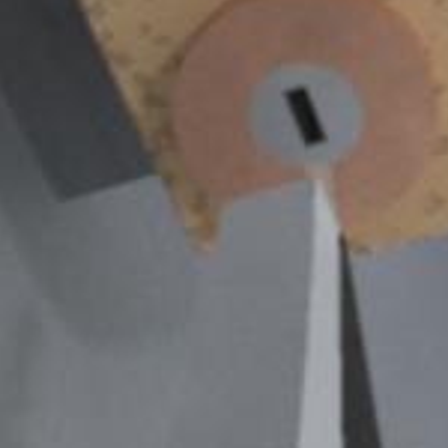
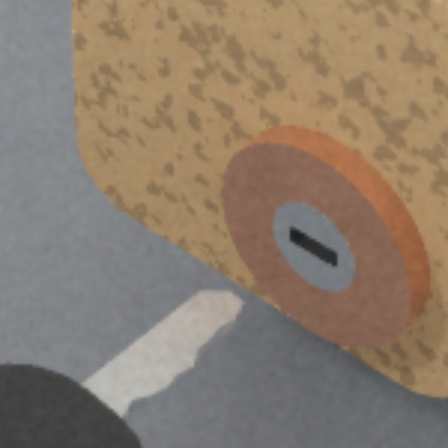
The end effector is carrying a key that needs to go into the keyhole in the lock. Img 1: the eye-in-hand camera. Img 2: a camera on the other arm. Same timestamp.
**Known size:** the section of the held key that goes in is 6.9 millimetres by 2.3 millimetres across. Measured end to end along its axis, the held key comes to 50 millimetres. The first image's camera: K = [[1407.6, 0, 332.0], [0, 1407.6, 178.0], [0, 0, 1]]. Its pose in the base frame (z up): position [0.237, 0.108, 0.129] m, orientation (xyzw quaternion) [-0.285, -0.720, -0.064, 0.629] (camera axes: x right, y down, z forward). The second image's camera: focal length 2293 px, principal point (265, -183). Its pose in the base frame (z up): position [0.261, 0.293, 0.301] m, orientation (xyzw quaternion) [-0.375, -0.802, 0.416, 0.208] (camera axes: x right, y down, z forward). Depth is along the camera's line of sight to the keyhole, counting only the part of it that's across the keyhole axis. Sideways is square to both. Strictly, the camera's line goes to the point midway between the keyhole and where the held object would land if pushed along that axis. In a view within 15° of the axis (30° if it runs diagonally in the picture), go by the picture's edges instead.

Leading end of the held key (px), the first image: (319, 178)
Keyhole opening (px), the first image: (305, 116)
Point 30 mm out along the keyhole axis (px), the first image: (285, 262)
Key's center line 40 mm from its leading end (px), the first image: (357, 428)
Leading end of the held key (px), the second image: (234, 303)
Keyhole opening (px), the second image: (313, 246)
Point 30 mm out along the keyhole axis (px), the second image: (152, 389)
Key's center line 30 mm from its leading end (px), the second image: (67, 437)
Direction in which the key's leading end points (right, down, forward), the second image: [0.60, -0.34, 0.73]
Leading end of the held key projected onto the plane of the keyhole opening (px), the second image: (315, 232)
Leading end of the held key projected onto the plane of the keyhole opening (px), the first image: (327, 110)
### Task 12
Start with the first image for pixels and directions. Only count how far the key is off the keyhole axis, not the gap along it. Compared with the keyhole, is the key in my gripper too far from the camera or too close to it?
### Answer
It's too close to the camera.
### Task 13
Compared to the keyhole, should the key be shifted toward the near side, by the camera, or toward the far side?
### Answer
Toward the far side, 1.0 mm.
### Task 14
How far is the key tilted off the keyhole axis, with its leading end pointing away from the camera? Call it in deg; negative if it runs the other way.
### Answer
+1
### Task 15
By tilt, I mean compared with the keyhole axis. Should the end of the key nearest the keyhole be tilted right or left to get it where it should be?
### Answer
right
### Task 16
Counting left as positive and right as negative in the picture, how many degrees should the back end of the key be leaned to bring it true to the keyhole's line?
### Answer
7°
